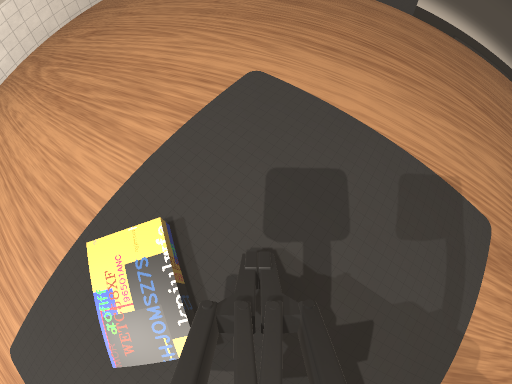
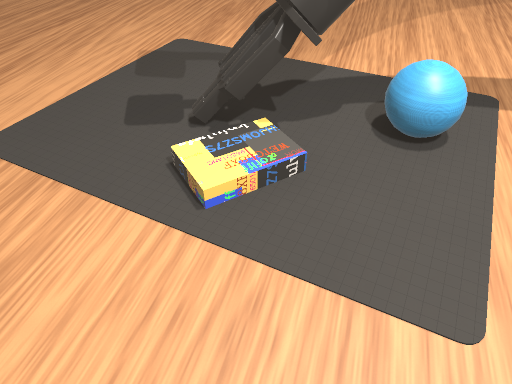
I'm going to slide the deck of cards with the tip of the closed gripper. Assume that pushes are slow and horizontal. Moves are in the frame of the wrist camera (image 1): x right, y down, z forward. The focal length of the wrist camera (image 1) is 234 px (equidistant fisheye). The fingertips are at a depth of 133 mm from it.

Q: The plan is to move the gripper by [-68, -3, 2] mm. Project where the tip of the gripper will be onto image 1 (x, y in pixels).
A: [150, 252]

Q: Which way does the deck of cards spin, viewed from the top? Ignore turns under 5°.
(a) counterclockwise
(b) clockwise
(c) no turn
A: a

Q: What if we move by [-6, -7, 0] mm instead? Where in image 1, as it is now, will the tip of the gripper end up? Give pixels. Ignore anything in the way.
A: [248, 250]
